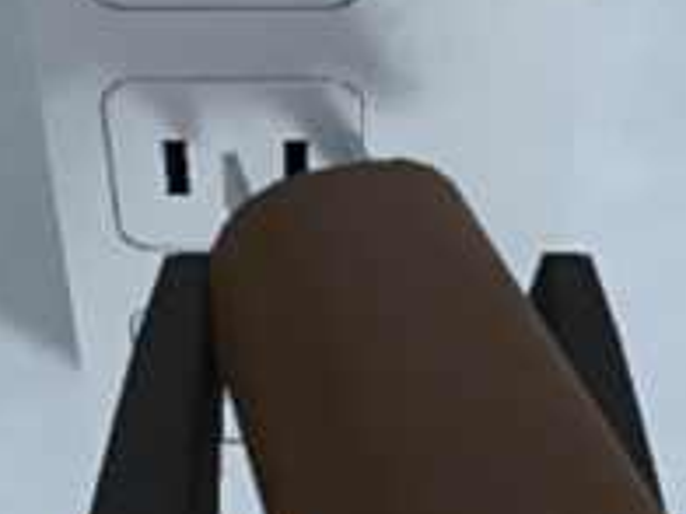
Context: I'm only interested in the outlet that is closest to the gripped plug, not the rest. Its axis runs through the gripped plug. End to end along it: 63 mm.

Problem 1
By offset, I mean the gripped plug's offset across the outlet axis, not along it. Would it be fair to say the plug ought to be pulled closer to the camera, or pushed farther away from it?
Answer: pushed
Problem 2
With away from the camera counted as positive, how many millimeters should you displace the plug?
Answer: 2.9 mm
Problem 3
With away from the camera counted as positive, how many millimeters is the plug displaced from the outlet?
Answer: -2.9 mm
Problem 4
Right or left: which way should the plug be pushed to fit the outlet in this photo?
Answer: It should be pushed to the left.
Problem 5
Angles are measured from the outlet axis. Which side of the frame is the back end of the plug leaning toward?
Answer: Right
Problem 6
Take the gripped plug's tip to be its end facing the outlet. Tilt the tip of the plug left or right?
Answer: Right
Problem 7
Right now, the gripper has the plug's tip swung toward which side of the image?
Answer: Left
